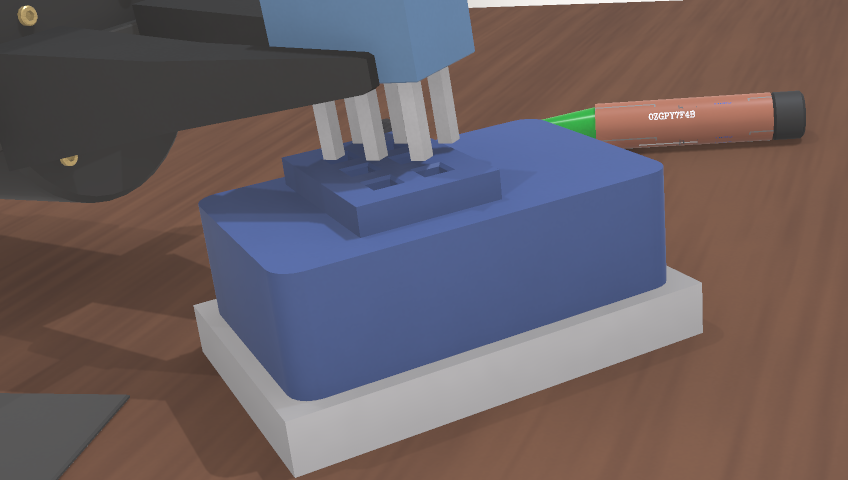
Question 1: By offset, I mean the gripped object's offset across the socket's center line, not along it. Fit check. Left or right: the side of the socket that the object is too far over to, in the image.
Right
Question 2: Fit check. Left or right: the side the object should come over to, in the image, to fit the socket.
Left
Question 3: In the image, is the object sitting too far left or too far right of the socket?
Right
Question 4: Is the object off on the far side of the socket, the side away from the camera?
Yes
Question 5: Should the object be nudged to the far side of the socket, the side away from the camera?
No
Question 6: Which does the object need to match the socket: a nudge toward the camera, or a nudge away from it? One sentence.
It needs a nudge toward the camera.
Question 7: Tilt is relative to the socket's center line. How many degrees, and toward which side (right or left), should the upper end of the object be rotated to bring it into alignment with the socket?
3.3° to the right
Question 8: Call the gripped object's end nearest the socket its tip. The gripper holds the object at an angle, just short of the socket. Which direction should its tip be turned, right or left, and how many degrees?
Left, 3.3 degrees
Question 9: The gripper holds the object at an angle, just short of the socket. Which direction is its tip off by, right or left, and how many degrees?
Right, 3.3 degrees
